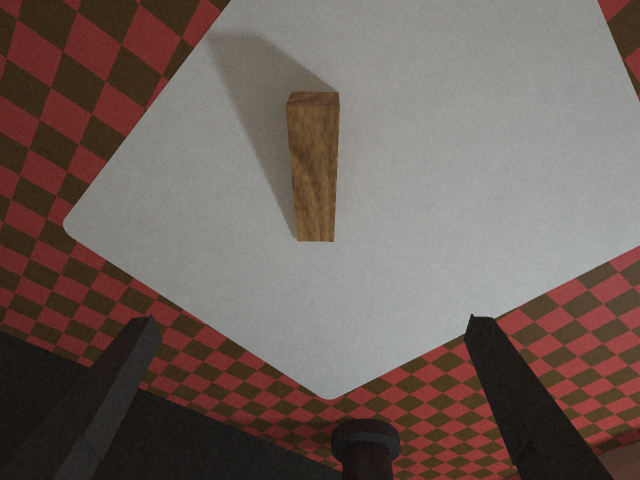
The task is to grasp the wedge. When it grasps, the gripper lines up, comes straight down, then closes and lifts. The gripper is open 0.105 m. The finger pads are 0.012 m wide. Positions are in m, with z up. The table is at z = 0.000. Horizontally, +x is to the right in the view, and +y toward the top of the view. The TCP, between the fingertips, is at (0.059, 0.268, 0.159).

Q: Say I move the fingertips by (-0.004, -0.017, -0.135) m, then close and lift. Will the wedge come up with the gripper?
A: No
